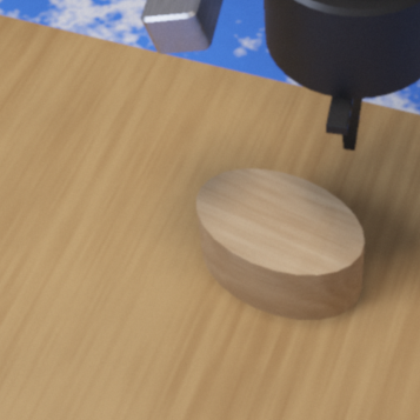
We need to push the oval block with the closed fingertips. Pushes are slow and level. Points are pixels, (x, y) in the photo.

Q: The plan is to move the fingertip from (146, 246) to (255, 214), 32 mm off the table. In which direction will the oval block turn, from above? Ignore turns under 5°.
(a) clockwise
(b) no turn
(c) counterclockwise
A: a
